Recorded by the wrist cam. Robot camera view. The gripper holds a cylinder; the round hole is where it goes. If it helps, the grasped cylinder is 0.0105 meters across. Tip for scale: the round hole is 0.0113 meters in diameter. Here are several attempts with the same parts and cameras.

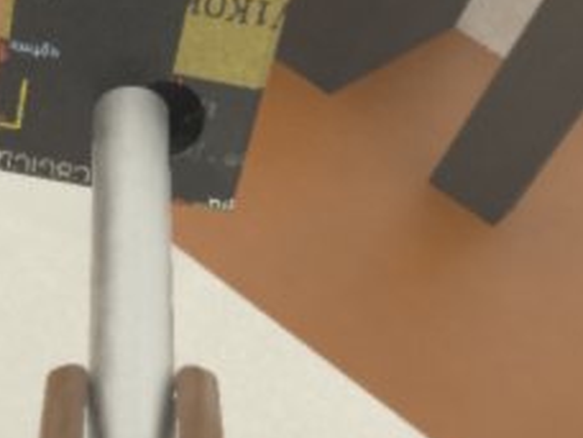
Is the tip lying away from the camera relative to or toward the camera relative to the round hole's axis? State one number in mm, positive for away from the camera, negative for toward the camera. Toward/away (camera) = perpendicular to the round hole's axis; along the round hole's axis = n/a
-2
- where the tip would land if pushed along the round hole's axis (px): (131, 105)

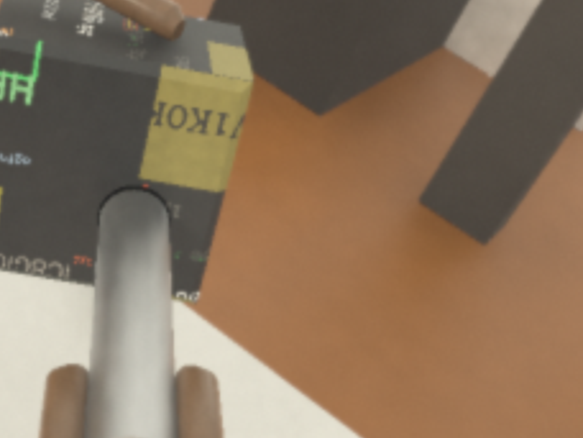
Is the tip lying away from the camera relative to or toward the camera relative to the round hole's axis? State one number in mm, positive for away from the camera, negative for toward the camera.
0
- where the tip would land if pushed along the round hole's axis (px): (133, 219)

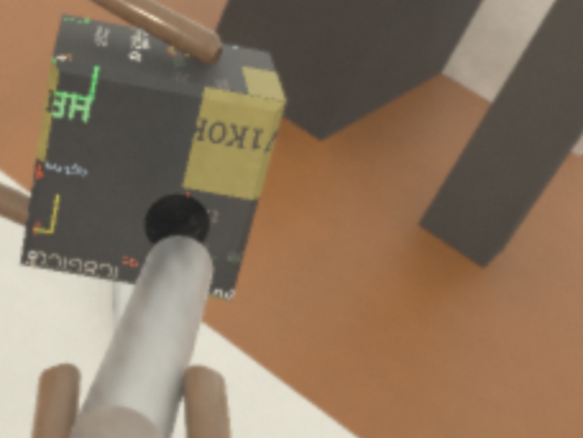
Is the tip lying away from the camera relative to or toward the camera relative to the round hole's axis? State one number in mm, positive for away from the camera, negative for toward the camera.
-2
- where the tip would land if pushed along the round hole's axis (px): (175, 215)

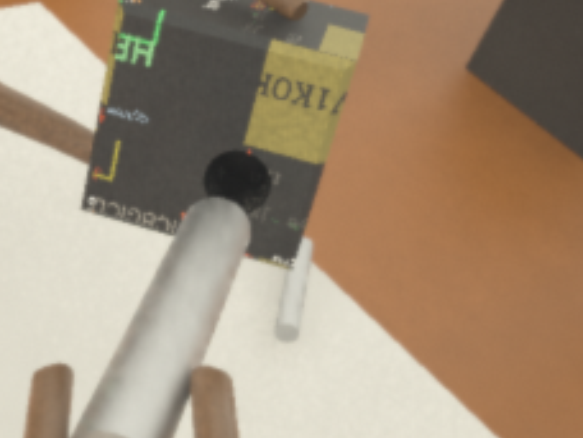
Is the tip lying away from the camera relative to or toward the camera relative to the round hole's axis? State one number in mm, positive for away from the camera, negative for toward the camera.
0
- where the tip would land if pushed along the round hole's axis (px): (237, 182)

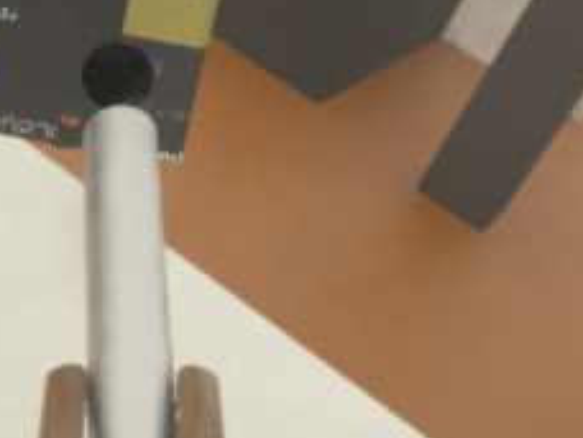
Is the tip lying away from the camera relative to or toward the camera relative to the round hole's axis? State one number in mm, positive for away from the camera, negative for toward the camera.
2
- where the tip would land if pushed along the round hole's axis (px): (122, 89)

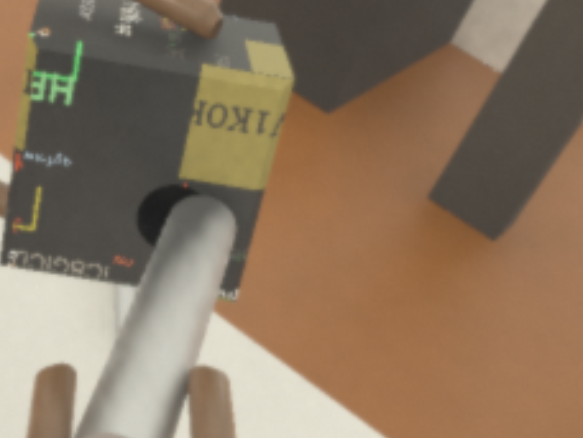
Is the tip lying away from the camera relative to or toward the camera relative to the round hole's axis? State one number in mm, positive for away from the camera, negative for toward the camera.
1
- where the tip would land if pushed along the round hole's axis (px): (201, 222)

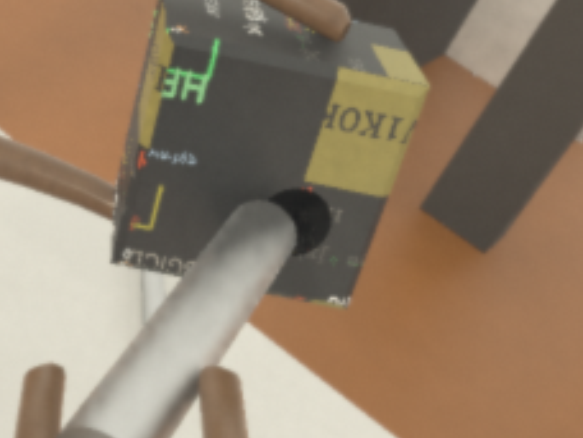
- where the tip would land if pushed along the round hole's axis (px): (260, 226)

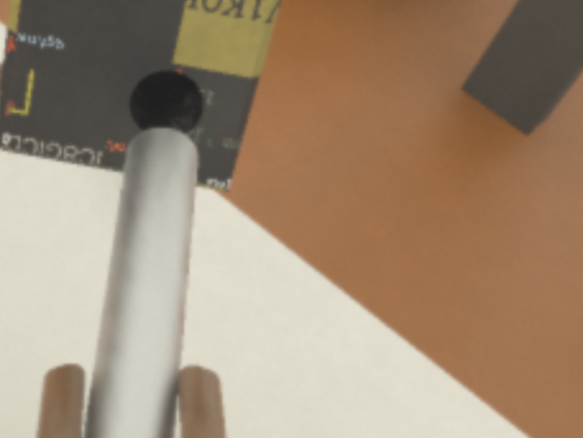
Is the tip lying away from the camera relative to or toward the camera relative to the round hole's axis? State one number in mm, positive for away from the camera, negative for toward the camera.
3
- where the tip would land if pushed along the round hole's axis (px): (163, 123)
